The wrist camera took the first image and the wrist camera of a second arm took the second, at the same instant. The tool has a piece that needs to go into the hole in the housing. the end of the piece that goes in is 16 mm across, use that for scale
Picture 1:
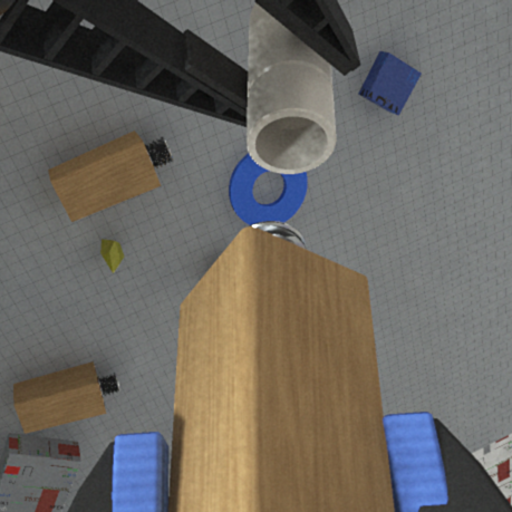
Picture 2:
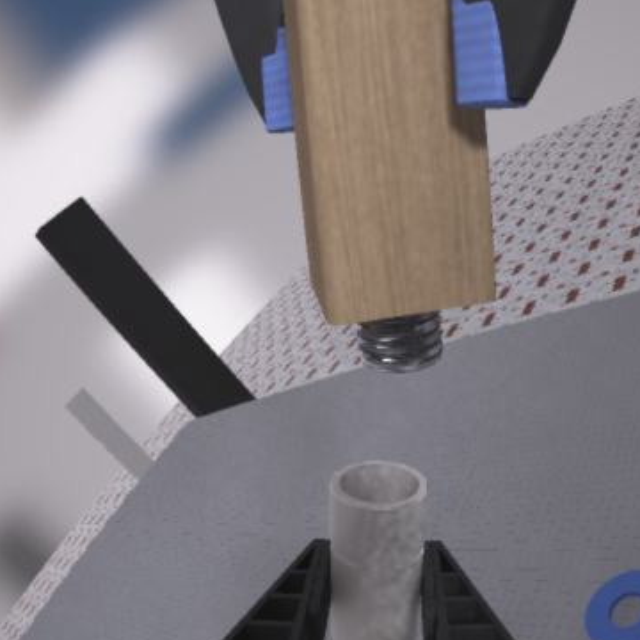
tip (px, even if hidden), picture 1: [269, 246]
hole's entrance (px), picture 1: [291, 144]
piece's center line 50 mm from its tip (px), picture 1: [274, 467]
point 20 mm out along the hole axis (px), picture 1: [292, 212]
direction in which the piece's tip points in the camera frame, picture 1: [0.02, -0.81, 0.58]
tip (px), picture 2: [402, 356]
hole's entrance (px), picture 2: [379, 482]
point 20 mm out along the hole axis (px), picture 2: [382, 394]
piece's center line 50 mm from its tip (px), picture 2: [378, 81]
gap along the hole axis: 29.1 mm
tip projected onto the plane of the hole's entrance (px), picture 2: [395, 492]
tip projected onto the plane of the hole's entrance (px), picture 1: [269, 143]

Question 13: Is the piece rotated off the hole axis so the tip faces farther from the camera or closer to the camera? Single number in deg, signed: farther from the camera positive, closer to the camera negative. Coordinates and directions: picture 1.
+9

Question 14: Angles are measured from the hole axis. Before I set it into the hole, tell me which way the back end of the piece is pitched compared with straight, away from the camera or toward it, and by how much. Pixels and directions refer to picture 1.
Toward the camera by 9°

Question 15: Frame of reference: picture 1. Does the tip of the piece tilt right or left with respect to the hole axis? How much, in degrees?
left, 1 degree

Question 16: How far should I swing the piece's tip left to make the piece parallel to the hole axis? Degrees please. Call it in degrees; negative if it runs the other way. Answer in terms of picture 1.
-1

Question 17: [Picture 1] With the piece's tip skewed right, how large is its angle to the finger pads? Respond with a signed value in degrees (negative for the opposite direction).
+3
